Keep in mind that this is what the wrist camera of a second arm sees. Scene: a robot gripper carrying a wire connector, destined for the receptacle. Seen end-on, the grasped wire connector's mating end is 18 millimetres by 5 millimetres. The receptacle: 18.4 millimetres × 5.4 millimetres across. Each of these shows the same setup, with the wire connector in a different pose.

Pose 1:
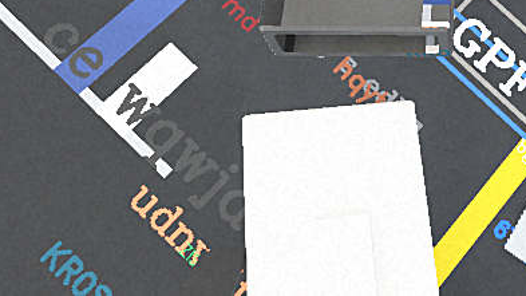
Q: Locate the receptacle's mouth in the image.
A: (358, 44)

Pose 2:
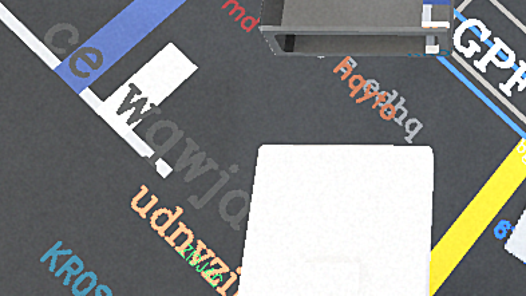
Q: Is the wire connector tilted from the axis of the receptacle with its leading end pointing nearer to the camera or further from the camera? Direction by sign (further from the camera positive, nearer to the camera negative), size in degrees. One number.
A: 0
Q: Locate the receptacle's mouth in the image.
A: (358, 44)

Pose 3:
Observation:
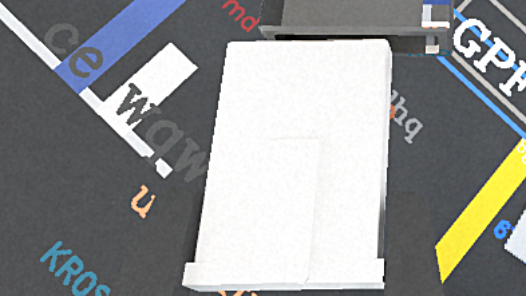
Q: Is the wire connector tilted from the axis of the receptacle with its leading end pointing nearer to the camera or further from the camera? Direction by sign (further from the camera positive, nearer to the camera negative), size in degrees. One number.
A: 0
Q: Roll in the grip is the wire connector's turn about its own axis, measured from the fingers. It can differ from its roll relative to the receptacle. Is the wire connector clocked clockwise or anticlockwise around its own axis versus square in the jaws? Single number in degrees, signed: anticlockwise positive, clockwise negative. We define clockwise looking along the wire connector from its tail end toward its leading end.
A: 5
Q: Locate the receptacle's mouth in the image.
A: (358, 44)
